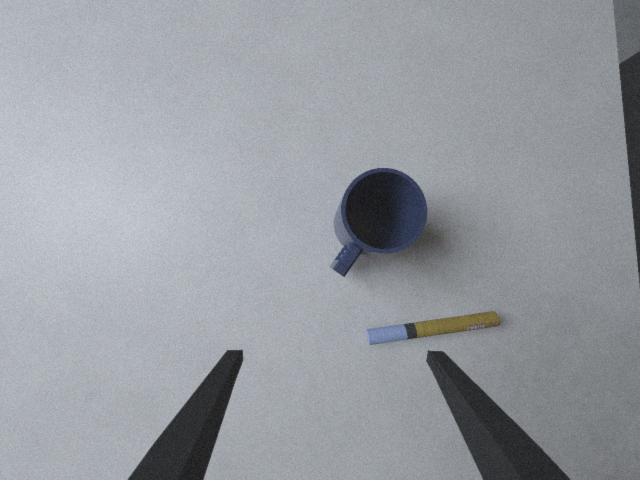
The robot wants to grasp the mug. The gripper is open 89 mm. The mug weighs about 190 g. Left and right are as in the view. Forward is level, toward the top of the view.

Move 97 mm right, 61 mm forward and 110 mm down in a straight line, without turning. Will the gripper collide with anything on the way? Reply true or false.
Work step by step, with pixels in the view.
Path of the gripper's tip: (335, 355) to (432, 241)
Height above the table: 165 mm to 55 mm
After 127 mm, a finger hits the mug at (367, 250).
Answer: true
